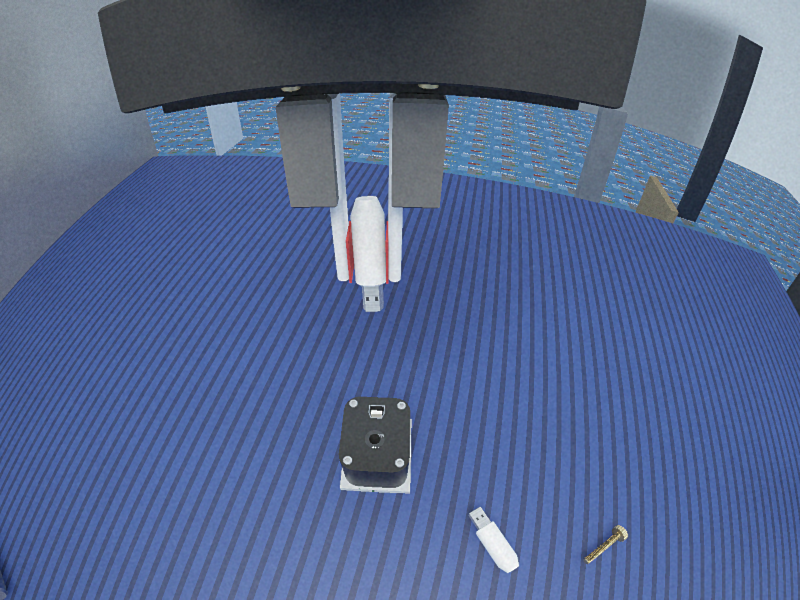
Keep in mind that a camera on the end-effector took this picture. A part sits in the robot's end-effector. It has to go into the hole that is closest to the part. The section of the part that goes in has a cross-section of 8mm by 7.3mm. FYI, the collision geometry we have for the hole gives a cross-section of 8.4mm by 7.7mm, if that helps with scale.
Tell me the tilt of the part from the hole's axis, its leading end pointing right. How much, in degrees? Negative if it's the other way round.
+1

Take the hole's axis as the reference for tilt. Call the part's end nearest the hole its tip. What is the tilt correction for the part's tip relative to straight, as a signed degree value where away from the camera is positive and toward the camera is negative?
+20°

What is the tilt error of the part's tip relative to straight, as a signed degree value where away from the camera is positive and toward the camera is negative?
-20°

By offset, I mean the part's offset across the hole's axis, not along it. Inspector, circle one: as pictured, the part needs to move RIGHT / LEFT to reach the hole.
Left

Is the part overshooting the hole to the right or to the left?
right

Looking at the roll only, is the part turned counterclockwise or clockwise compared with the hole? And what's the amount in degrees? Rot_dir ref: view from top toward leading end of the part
Counterclockwise, 1°
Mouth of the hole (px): (376, 411)
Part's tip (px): (373, 307)
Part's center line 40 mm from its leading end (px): (367, 209)
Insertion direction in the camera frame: [-0.02, 0.68, 0.73]
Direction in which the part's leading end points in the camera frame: [0.04, 0.89, 0.46]
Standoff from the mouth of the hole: 90.4 mm
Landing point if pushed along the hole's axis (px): (378, 411)
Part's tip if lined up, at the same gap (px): (370, 307)
